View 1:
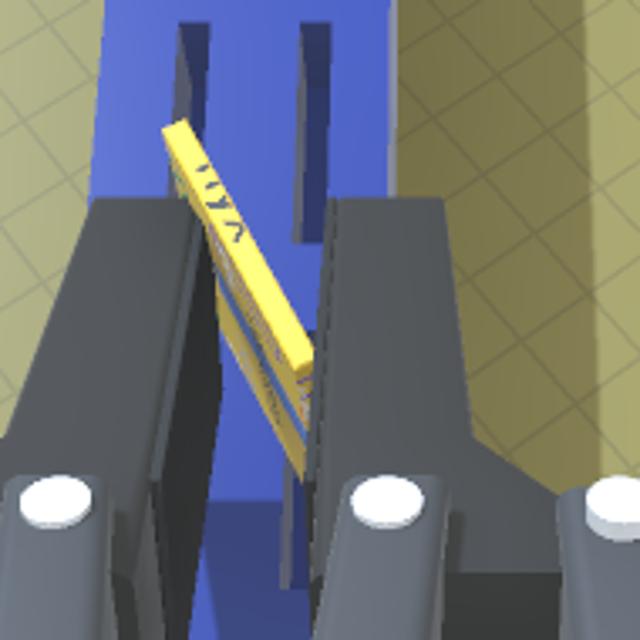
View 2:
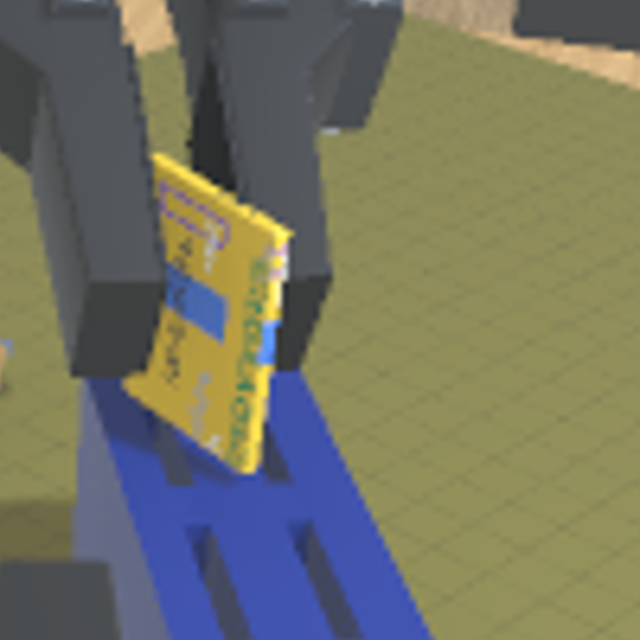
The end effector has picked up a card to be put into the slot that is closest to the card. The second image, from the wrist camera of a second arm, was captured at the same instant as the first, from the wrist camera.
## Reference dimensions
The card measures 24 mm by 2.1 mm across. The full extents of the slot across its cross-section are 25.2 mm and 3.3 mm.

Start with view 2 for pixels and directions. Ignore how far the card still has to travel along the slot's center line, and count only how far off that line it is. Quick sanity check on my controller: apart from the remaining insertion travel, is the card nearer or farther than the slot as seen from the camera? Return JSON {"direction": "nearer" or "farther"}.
{"direction": "nearer"}
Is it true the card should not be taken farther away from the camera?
No
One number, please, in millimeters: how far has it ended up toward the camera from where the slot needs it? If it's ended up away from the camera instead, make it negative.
+3 mm
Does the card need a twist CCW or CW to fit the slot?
It needs a 28° twist CW.
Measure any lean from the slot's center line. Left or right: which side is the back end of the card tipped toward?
Right
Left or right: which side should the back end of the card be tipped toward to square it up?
Left
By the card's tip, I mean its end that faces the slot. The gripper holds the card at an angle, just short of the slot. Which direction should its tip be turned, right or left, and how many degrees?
Right, 2 degrees
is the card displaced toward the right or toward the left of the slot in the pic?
toward the right
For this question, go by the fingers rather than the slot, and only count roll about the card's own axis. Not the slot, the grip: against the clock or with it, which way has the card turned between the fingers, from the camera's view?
against
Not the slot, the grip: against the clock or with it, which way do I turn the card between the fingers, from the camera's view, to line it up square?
with
